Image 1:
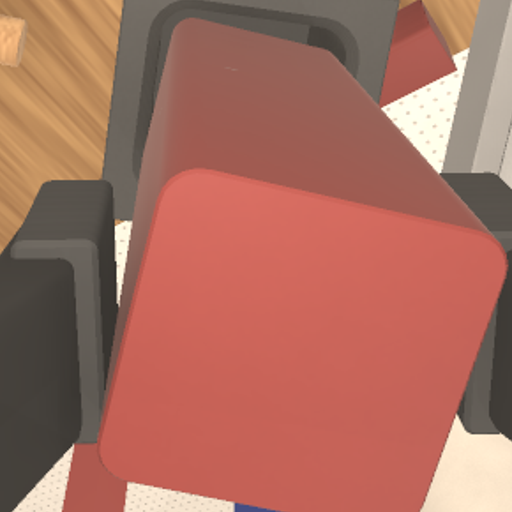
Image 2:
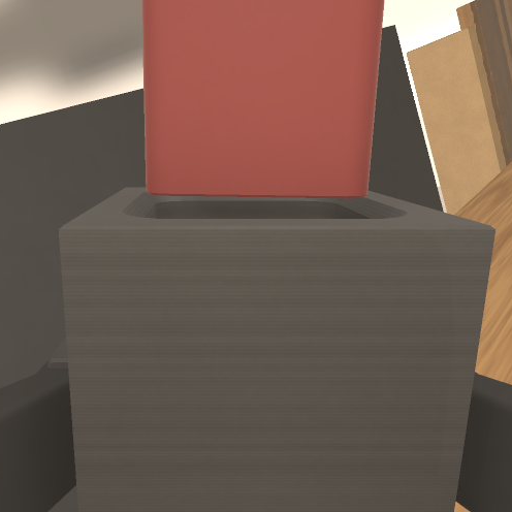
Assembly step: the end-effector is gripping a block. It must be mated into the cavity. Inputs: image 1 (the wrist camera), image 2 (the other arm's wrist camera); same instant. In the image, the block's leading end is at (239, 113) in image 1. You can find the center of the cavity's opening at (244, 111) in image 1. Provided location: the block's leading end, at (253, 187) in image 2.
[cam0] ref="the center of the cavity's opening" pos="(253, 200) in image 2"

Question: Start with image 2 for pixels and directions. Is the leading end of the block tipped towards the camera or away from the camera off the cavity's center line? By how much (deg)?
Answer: 0°
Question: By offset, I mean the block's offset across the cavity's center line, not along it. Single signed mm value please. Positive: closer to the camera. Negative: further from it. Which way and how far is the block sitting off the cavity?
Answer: -1.0
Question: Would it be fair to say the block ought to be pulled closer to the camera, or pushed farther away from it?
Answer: pulled
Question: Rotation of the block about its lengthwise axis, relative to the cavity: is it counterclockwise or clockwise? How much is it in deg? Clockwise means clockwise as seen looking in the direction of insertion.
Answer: 6° clockwise
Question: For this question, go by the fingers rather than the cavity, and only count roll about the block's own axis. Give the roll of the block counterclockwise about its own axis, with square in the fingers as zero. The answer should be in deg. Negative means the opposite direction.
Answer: -15
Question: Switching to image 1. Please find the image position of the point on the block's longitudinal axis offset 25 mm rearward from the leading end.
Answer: (250, 159)
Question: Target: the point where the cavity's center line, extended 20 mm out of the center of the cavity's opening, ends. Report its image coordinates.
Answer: (252, 146)
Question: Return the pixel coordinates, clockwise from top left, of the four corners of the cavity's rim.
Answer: (163, 6), (353, 33), (319, 210), (139, 187)
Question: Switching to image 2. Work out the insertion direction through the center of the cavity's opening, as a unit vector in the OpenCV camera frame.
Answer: [0.00, 0.97, 0.24]
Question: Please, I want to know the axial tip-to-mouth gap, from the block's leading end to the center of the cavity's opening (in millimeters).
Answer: 2.0
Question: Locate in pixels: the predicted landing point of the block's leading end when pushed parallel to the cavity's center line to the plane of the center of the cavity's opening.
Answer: (253, 199)
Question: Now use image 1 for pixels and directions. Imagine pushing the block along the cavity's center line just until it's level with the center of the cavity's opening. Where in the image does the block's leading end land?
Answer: (238, 110)
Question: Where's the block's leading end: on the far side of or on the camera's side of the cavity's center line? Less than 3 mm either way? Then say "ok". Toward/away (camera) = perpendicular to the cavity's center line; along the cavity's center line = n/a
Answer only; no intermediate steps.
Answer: ok
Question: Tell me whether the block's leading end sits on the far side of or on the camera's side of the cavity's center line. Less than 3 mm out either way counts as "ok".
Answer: ok
